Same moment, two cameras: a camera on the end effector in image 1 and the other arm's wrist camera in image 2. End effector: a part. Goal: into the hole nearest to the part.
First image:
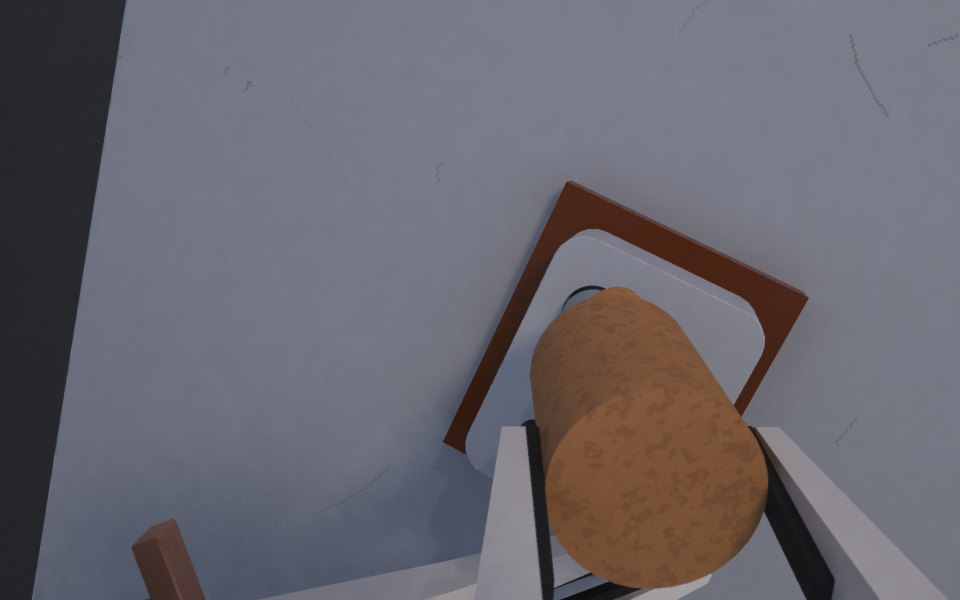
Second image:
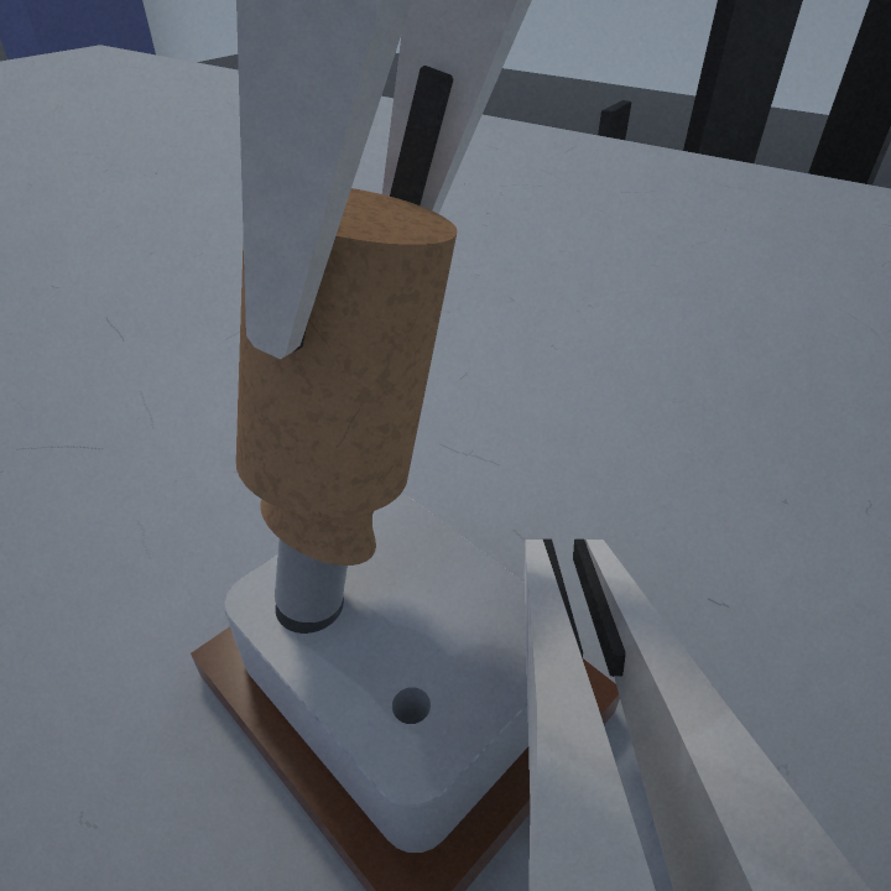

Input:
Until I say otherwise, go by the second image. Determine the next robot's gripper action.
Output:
Swing the part's rear end 13° left and 5° toward the camera, pivoting on its tip. Then guide it straight in.

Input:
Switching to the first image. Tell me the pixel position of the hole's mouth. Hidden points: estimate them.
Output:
(592, 316)

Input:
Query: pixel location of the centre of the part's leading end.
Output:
(591, 318)

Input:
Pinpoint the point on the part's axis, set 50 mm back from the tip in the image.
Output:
(624, 407)

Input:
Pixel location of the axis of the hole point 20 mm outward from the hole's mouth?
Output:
(582, 333)

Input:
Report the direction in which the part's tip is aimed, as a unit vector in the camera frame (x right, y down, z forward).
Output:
[0.01, -0.28, 0.96]

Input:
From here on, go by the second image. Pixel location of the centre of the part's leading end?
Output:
(308, 598)

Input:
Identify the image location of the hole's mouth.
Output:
(309, 603)

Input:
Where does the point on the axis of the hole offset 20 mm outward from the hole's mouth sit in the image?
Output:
(295, 541)

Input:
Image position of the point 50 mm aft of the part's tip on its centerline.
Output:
(333, 387)

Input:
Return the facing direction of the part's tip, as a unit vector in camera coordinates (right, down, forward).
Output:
[-0.19, 0.84, 0.51]

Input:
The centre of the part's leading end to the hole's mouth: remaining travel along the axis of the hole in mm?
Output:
1.9 mm

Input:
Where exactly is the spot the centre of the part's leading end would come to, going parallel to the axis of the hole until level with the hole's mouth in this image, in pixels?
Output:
(309, 604)

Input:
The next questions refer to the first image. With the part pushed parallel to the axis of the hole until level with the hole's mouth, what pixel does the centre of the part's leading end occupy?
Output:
(592, 316)
